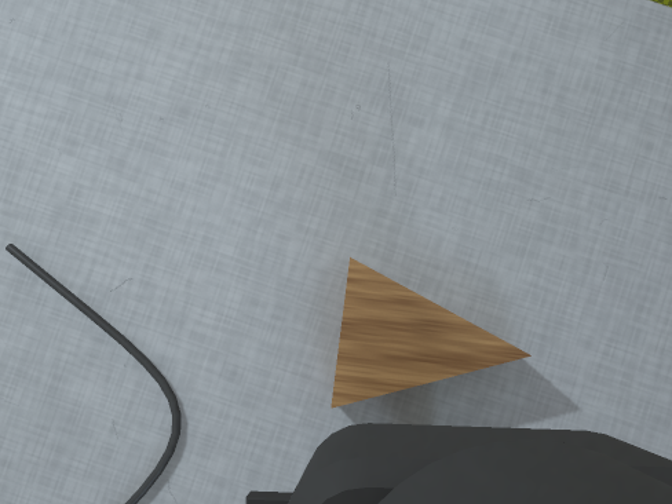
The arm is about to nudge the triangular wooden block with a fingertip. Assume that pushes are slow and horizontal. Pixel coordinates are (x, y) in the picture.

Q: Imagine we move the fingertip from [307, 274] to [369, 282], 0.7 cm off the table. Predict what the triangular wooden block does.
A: It slides, and turns clockwise by about 20° (seen from above).
